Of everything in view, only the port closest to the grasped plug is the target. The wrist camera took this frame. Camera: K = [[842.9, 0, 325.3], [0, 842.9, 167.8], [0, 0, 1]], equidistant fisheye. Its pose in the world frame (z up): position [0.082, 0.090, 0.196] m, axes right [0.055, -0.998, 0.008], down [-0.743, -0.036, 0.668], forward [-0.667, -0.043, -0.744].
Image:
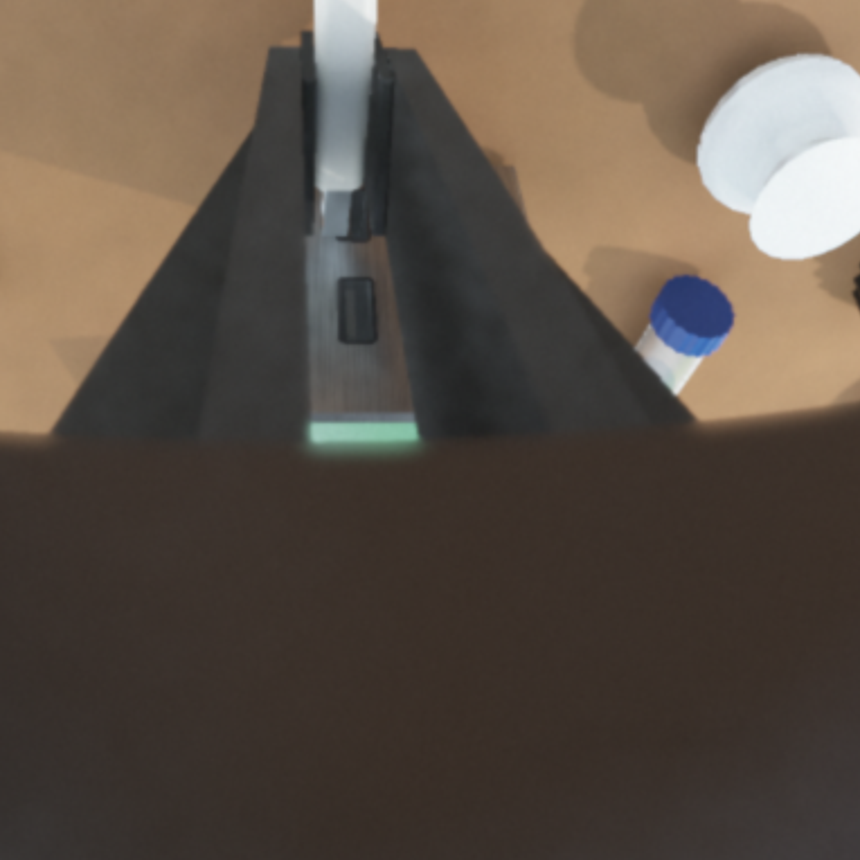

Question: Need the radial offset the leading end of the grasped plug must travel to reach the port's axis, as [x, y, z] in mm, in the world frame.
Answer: [0.1, -3.4, 0.1]
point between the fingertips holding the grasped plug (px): (337, 100)

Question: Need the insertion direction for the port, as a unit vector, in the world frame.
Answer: [-1.00, -0.03, 0.00]
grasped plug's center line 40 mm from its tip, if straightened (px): (342, 18)
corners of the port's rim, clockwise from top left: (338, 189), (365, 190), (368, 239), (339, 239)

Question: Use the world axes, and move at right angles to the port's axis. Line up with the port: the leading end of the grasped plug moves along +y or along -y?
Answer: -y

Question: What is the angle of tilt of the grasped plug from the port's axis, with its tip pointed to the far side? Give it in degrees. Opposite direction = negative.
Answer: 0

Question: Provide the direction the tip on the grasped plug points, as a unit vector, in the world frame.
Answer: [-1.00, -0.02, 0.01]
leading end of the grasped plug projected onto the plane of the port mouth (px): (333, 213)
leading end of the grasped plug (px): (333, 212)

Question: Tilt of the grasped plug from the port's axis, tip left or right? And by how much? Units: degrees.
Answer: 0°

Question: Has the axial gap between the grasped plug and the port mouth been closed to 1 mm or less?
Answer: yes
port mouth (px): (352, 214)

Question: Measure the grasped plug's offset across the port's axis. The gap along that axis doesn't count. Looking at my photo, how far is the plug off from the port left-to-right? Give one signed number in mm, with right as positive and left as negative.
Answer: -3.4 mm
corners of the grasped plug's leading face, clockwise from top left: (320, 189), (344, 189), (347, 237), (321, 237)
